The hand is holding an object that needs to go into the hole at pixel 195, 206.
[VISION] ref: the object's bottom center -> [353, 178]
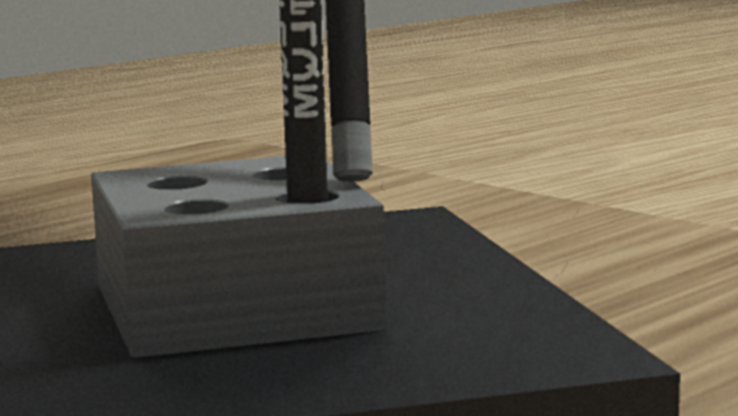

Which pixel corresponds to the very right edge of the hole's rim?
[227, 205]
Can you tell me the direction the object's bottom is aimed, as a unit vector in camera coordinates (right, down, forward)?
[0.04, 0.98, -0.17]
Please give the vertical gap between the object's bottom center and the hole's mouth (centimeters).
0.17 cm
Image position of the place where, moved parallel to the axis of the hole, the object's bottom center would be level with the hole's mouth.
[353, 185]
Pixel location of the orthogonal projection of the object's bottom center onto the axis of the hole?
[195, 198]
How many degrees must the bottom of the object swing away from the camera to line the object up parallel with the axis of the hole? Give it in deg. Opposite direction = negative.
27
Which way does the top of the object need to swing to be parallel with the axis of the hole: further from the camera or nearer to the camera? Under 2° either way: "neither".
nearer
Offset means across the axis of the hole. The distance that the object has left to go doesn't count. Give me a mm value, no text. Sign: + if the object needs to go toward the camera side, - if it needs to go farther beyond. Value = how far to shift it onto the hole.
13.6
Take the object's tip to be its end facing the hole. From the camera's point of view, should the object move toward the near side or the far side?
Toward the near side.
